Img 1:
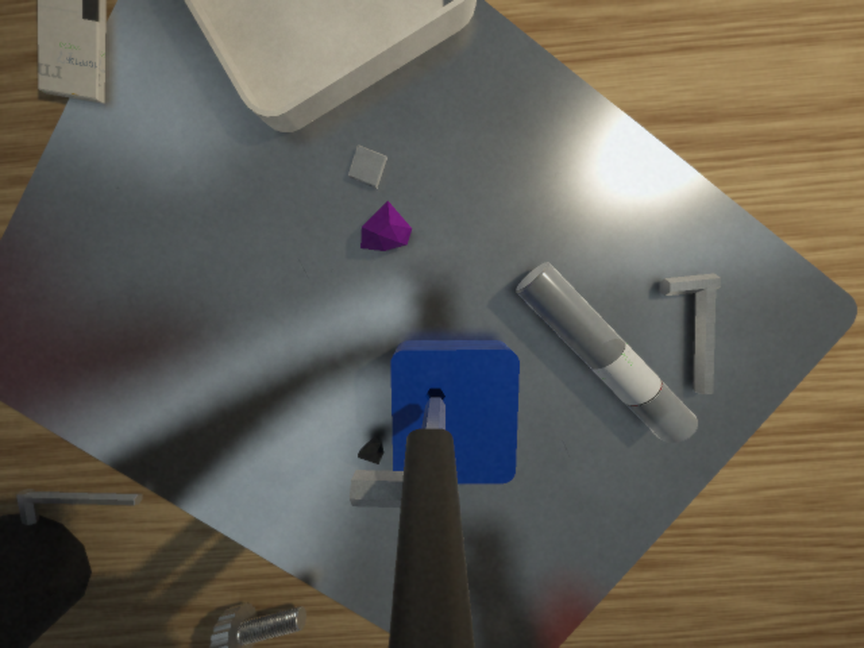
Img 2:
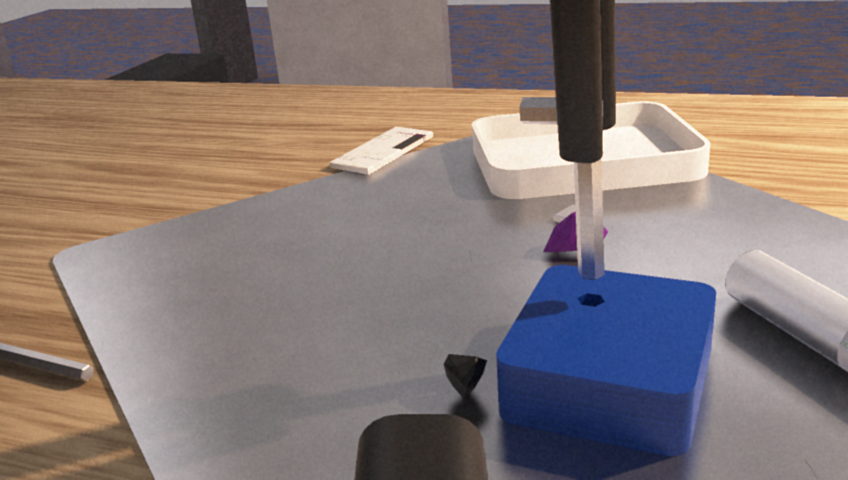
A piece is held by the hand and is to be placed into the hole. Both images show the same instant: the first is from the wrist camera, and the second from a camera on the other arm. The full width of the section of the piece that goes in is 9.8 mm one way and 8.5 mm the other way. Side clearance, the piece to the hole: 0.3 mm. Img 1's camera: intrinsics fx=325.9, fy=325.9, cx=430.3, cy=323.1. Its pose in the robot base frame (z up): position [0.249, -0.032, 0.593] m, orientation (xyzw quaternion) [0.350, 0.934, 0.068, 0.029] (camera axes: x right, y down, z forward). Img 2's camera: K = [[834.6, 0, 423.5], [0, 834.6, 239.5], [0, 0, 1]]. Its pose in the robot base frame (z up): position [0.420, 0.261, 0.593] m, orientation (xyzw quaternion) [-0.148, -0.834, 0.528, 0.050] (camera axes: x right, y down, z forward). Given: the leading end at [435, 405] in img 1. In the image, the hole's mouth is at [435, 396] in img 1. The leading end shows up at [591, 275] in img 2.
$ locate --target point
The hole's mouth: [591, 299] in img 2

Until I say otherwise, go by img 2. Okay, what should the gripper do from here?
Tilt the piece's rear end 2.5 degrees right, pivoting on its leading end. Then push it straight in.
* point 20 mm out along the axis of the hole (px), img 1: [435, 412]
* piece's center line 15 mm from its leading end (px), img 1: [434, 418]
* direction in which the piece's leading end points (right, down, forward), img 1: [0.05, -0.15, 0.99]
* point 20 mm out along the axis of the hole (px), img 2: [591, 252]
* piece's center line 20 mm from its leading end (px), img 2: [589, 226]
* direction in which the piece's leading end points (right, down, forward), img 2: [0.11, 0.90, 0.42]
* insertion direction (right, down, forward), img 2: [0.07, 0.90, 0.44]
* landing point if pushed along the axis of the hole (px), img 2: [590, 300]
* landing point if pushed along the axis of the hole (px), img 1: [435, 396]
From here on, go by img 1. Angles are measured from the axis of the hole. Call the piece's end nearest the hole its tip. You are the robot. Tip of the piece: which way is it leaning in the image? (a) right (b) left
a
